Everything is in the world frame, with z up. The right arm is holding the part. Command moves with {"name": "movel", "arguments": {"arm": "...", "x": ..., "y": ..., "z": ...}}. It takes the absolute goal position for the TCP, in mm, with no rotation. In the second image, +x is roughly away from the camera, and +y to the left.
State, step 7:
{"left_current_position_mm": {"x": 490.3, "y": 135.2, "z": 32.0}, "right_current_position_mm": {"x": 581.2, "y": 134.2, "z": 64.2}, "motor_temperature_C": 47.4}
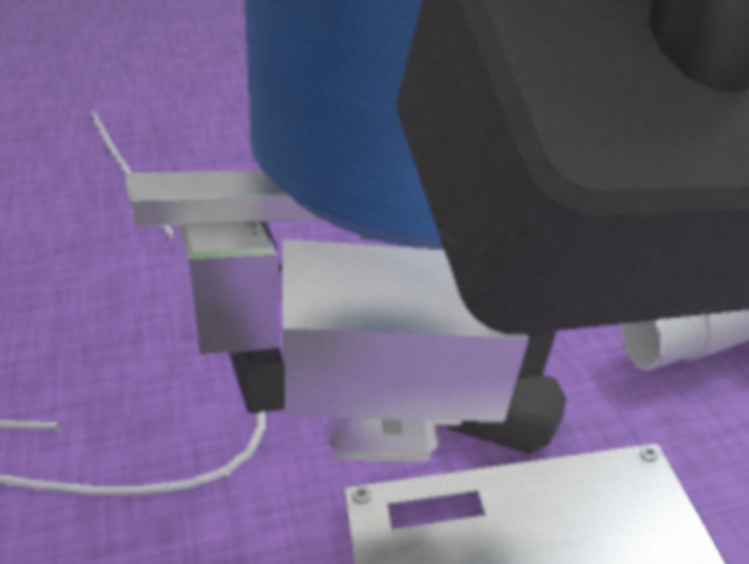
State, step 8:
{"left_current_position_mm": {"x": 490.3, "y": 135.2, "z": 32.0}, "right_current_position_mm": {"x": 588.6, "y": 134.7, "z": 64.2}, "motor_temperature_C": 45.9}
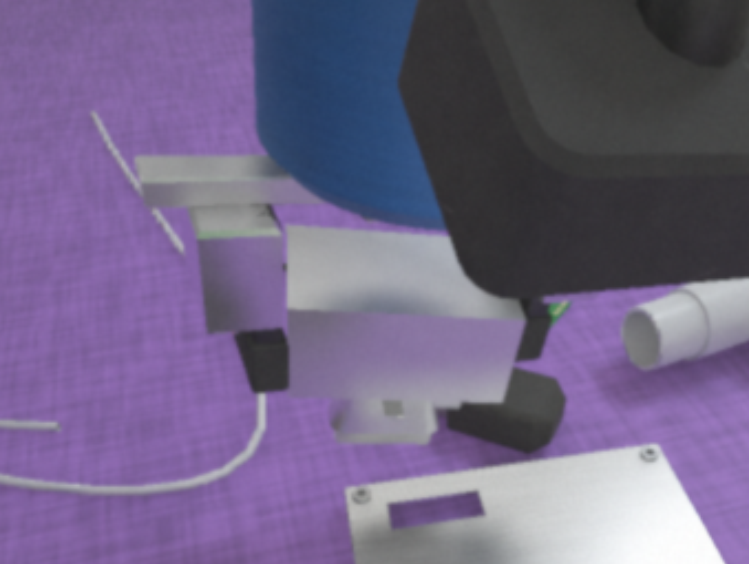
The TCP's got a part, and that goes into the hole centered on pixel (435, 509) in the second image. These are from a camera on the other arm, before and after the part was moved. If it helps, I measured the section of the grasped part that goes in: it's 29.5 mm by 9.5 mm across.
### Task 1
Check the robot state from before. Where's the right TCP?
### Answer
{"x": 588.6, "y": 134.7, "z": 64.2}
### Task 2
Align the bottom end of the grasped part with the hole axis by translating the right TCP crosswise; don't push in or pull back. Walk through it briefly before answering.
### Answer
Now at {"x": 588.6, "y": 134.7, "z": 64.2}
Move by {"x": -10.1, "y": -17.9, "z": 0.0}
x: 588.6 - 10.1 = 578.5
y: 134.7 - 17.9 = 116.8
z: 64.2 + 0.0 = 64.2
Answer: {"name": "movel", "arguments": {"arm": "right", "x": 578.5, "y": 116.8, "z": 64.2}}
